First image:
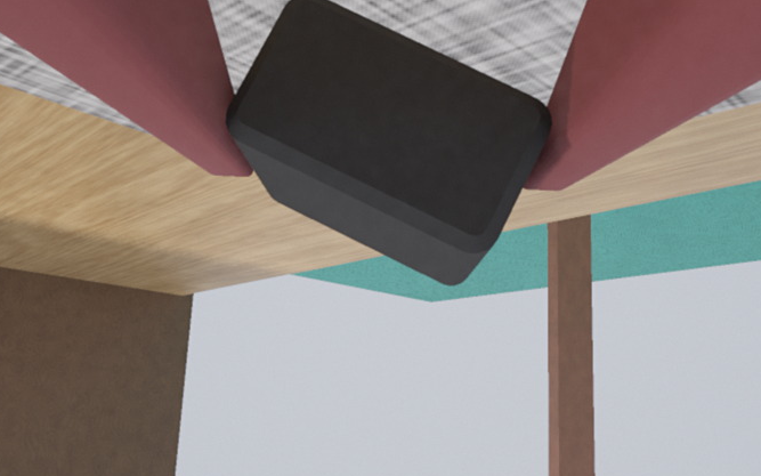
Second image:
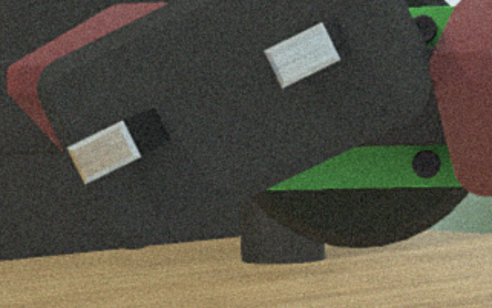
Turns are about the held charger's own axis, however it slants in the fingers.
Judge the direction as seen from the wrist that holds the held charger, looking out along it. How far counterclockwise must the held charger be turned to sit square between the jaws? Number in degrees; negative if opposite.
+24
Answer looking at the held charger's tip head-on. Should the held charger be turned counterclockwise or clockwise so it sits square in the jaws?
Clockwise
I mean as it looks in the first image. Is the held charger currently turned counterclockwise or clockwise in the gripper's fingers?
Clockwise
